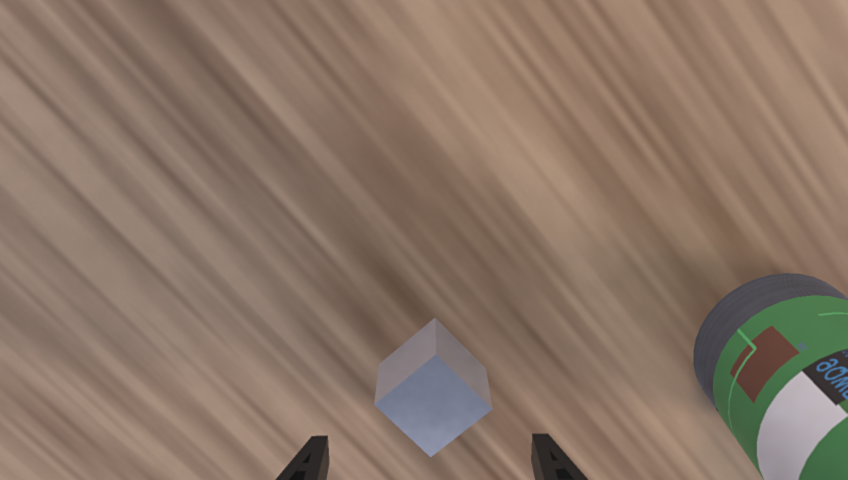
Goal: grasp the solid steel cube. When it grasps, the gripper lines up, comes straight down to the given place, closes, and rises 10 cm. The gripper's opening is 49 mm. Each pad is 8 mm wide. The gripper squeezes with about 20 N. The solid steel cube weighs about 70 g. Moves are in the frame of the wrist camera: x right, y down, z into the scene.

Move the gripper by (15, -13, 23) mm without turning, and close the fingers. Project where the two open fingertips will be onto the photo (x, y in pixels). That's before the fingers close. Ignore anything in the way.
(395, 378) and (575, 377)

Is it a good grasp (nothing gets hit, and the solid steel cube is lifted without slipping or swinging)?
No.
